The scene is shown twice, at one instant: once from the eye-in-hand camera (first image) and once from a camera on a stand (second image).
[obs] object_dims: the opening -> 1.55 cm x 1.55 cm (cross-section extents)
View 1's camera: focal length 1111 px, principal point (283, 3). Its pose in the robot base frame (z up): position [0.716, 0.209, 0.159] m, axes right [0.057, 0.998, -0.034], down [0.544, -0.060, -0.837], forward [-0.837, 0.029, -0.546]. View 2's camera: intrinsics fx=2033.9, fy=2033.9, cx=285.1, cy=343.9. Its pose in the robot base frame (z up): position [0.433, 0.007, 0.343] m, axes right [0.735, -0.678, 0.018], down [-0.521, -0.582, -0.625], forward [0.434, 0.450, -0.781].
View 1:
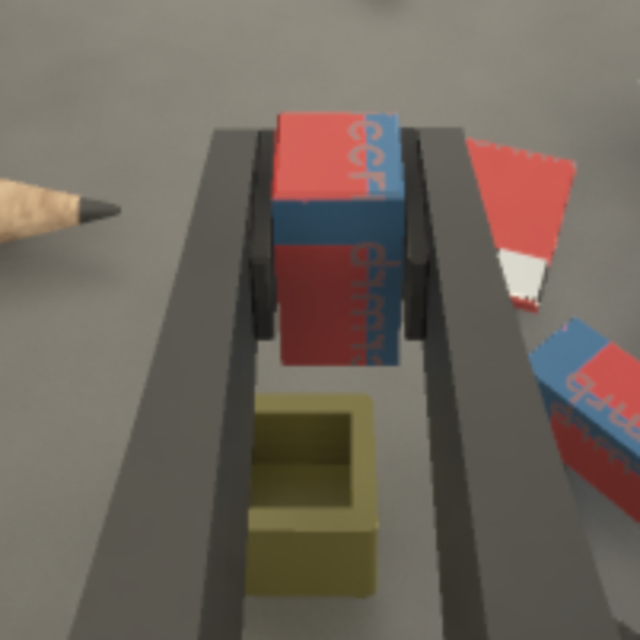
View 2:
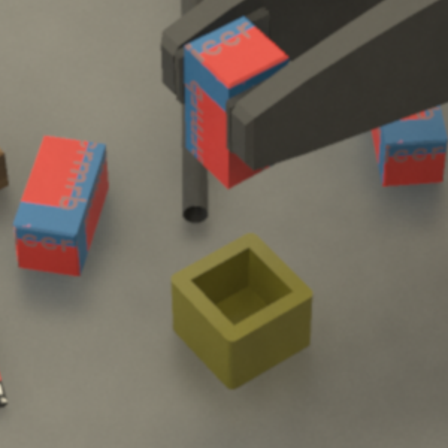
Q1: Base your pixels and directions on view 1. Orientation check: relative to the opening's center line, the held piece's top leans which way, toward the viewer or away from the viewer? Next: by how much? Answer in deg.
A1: 0°
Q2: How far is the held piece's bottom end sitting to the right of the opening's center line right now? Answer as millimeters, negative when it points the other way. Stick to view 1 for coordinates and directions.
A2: 6.0
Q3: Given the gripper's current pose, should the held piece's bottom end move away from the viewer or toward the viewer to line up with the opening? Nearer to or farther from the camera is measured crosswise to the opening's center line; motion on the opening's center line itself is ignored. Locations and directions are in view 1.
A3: Away
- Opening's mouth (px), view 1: (298, 457)
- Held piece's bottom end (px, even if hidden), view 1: (339, 322)
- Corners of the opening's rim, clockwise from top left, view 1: (248, 411), (351, 412), (352, 508), (241, 506)
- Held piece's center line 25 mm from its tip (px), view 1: (337, 173)
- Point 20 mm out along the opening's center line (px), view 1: (294, 366)
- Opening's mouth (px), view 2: (241, 285)
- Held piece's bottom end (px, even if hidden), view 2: (235, 155)
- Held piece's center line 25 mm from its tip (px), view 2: (236, 63)
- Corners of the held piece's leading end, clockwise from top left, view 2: (189, 150), (242, 122), (281, 160), (228, 188)
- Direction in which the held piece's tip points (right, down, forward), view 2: [-0.02, 0.63, 0.78]
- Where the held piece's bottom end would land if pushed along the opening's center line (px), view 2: (235, 261)
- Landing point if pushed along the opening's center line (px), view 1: (341, 477)
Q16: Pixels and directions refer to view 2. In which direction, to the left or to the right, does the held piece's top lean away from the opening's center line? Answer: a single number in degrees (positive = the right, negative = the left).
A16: 0
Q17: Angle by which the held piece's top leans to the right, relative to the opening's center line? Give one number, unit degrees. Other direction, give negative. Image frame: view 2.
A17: 0
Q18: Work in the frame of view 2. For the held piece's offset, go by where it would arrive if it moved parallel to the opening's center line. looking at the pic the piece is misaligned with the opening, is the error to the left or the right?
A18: to the left
